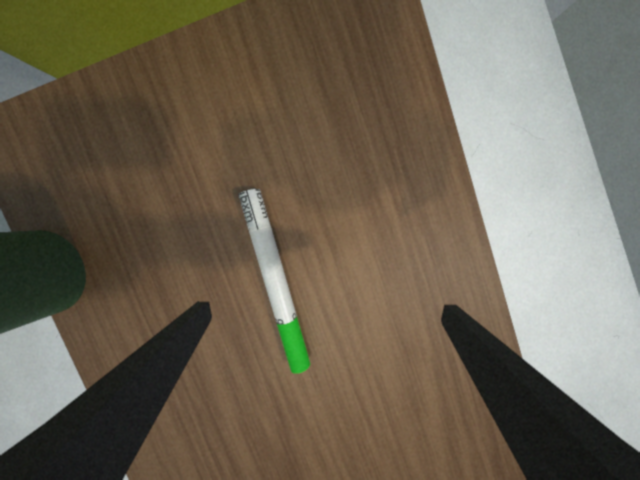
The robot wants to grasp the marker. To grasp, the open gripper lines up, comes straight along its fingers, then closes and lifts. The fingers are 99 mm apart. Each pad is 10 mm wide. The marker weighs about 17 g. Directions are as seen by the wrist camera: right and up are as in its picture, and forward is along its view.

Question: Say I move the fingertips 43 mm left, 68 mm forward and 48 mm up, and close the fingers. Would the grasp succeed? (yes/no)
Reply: no

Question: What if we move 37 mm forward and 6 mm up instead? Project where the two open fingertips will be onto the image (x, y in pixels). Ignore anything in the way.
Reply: (239, 281) and (409, 283)

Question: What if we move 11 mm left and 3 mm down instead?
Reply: (184, 316) and (415, 319)

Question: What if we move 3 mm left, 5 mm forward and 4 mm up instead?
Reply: (210, 296) and (430, 299)

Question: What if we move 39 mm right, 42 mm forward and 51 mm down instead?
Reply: (307, 372) and (471, 376)

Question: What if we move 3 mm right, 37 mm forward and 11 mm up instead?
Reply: (244, 271) and (415, 273)

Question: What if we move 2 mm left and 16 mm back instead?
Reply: (185, 321) and (458, 325)

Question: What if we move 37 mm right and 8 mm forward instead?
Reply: (297, 303) and (514, 306)

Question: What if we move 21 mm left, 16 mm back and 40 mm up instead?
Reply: (133, 211) and (405, 212)
